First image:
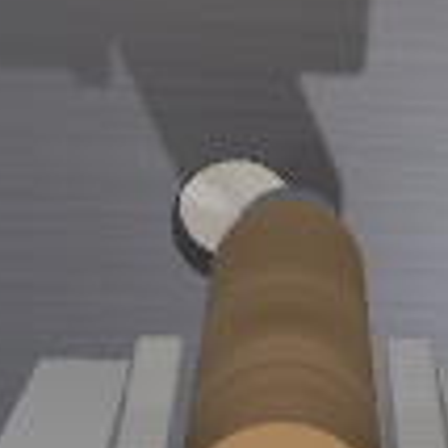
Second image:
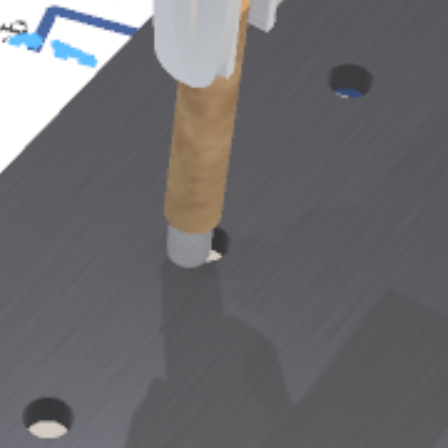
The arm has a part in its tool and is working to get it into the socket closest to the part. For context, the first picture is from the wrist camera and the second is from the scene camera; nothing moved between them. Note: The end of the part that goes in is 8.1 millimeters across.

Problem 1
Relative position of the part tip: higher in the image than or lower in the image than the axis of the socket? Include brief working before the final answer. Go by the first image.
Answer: Leading end at x=288, y=242, socket at x=236, y=221
Gap along the axis ≈ 0.3 mm
Pushed straight in, it lands at x=288, y=241
Its miss has a component of 20.6 px down in the image
Scale that way ≈ 13.79 px/mm
Offset = 20.6 / 13.79 = 1.5 mm
So: Lower

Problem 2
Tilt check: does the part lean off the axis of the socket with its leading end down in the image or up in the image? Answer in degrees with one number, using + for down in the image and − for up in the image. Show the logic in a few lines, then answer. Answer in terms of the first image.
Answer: Leading end at x=288, y=242
30 mm back along its center line: x=285, y=345
If it were straight, that would be at x=286, y=358
The difference has a component of 13.1 px up in the image
At about 16.11 px/mm, that's 13.1 / 16.11 = 0.8 mm
Its back end leans asin(0.8 / 30) = 2° that way, so its leading end points down in the image
So: 2
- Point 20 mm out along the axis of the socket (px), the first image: x=228, y=292
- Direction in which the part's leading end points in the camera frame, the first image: [-0.06, -0.07, 1.00]
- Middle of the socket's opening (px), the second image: x=205, y=241
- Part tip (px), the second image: x=188, y=250
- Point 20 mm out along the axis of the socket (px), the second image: x=212, y=168
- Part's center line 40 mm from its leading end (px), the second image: x=206, y=102
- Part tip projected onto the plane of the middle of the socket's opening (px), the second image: x=188, y=251

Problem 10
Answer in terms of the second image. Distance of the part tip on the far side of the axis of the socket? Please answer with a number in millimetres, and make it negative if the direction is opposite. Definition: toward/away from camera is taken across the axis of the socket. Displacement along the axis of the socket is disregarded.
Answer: -2.7

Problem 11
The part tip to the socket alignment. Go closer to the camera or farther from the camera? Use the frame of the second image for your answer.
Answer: Farther
